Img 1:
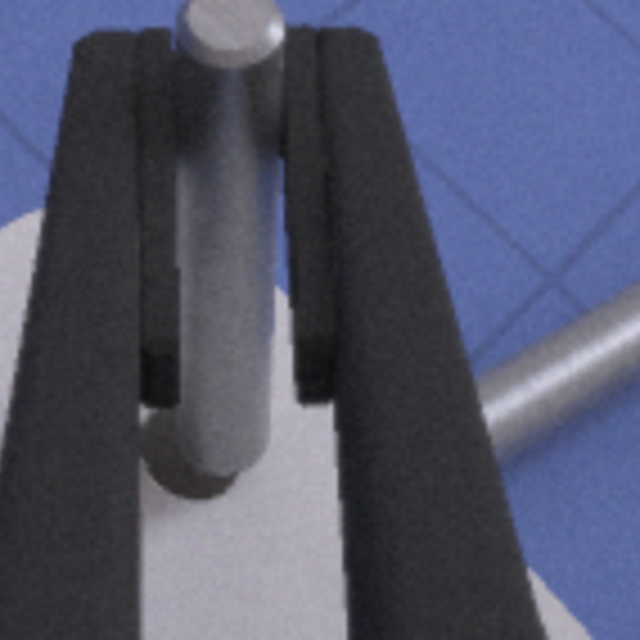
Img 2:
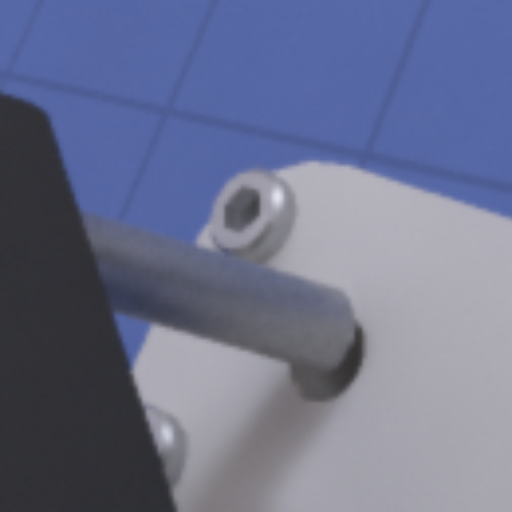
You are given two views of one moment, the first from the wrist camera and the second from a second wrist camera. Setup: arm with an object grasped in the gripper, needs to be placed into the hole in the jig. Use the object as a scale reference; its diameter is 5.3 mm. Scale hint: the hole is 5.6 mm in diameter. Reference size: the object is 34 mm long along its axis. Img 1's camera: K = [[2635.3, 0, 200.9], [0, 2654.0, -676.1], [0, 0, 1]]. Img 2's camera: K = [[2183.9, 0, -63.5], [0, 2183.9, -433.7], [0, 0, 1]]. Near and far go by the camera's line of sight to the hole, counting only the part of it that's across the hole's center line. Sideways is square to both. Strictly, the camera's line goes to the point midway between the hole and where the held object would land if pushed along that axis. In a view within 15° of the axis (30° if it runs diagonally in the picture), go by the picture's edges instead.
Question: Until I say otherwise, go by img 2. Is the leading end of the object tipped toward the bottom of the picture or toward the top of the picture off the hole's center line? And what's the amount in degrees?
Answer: Up, 14 degrees
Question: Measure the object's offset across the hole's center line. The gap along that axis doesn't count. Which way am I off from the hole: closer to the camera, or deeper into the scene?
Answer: Closer to the camera.
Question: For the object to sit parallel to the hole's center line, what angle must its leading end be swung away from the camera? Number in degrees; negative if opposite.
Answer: 13
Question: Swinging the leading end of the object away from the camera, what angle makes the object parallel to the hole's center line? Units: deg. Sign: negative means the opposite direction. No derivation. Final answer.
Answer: 13
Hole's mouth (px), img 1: (189, 449)
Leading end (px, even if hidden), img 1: (222, 438)
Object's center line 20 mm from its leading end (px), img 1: (226, 203)
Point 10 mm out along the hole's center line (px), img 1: (251, 346)
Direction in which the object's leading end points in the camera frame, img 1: [-0.01, 0.83, 0.56]
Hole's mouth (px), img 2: (327, 356)
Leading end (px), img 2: (337, 332)
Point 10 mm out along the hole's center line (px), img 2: (223, 291)
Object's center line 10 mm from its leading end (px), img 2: (199, 291)
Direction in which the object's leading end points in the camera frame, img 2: [0.90, 0.34, 0.26]
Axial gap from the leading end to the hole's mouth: 0.8 mm
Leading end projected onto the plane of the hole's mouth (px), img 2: (345, 337)
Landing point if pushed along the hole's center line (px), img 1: (217, 446)
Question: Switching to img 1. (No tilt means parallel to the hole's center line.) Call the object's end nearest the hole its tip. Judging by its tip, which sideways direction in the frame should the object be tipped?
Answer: Left
